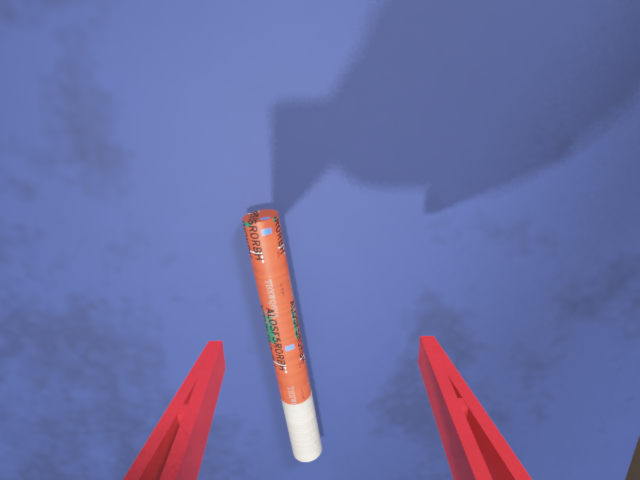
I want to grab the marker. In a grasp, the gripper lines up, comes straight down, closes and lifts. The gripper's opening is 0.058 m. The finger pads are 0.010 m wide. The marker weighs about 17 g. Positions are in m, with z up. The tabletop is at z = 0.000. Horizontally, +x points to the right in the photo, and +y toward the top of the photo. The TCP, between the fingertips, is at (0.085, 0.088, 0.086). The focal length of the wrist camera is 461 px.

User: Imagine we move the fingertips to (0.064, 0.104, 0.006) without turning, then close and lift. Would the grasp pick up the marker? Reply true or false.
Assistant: true

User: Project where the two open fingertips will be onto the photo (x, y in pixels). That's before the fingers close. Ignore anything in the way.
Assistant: (206, 211) and (337, 208)
